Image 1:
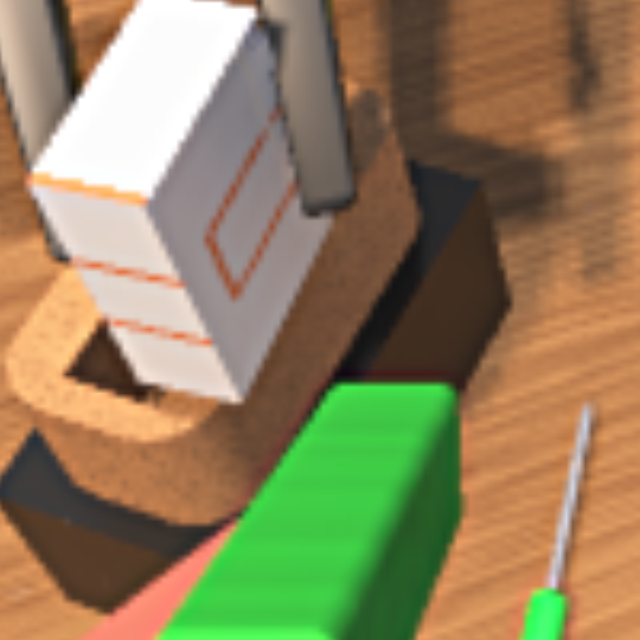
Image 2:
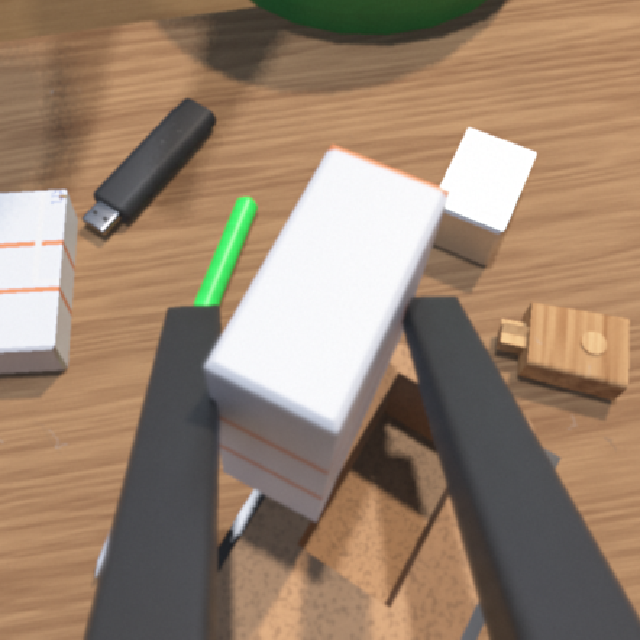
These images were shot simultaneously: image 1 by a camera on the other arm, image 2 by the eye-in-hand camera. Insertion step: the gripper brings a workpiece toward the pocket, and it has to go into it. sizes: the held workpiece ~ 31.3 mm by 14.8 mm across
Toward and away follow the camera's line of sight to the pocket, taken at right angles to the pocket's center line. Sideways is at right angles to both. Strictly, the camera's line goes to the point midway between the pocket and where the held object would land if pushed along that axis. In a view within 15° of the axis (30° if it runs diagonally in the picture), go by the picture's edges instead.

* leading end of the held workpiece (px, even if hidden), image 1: (240, 302)
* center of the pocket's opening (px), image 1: (168, 303)
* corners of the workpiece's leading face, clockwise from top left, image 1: (241, 210), (326, 227), (239, 400), (149, 380)
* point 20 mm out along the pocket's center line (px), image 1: (125, 217)
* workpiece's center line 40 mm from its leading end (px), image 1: (153, 110)
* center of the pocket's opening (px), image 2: (394, 481)
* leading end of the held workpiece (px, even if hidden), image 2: (315, 403)
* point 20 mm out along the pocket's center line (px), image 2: (413, 446)
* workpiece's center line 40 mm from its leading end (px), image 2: (332, 286)
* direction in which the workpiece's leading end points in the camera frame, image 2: [0.04, 0.53, 0.85]
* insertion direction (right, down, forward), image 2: [0.04, 0.52, 0.85]
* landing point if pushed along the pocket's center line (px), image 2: (313, 421)
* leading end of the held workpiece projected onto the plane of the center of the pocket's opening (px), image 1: (257, 339)

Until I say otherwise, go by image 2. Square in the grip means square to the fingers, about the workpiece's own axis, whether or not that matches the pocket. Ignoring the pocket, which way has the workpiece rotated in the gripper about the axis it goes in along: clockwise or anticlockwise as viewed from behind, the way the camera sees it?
clockwise

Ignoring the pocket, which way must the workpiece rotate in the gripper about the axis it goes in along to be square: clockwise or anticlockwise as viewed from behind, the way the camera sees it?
anticlockwise

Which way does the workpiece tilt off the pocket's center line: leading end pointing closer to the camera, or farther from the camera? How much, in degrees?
0 degrees

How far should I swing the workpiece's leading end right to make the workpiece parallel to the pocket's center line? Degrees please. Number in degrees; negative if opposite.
0

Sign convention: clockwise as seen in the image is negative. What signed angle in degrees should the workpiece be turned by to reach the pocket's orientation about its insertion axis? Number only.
-6

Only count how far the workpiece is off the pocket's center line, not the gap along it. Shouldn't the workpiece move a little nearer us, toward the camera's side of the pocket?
Yes

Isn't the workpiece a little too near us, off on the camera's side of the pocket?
No

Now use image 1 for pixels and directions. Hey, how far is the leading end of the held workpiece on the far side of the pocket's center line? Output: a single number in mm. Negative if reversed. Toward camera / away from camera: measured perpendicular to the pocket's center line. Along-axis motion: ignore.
-12.5

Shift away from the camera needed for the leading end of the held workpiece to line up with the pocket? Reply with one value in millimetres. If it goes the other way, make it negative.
+12.5
